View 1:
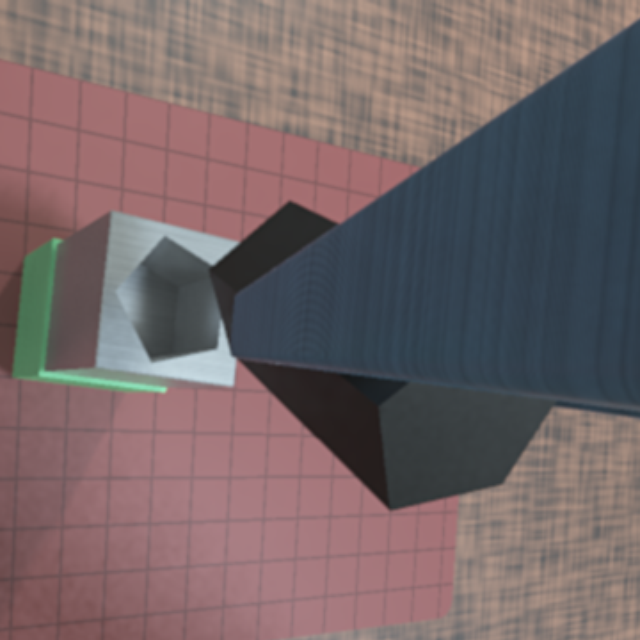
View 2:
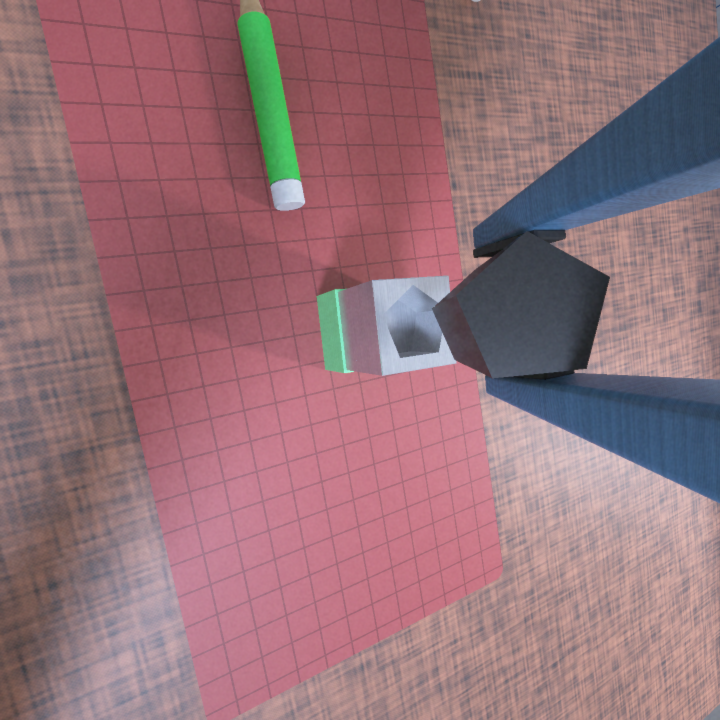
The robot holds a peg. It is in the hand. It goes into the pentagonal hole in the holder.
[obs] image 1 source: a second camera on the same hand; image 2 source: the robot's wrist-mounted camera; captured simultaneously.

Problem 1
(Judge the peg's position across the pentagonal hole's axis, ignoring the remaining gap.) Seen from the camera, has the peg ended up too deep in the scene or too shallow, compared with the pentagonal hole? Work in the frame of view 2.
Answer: Too shallow
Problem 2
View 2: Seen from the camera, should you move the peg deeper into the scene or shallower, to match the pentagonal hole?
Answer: Deeper
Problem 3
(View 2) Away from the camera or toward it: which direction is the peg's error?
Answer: Toward the camera.
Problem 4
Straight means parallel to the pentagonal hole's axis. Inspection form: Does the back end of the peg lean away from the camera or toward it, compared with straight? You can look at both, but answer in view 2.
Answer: The back end leans 28° toward the camera.
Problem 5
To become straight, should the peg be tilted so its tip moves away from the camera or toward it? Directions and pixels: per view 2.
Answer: It should be tilted so its tip moves toward the camera.
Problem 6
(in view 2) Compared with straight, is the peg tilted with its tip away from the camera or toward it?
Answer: It's tilted with its tip away from the camera.
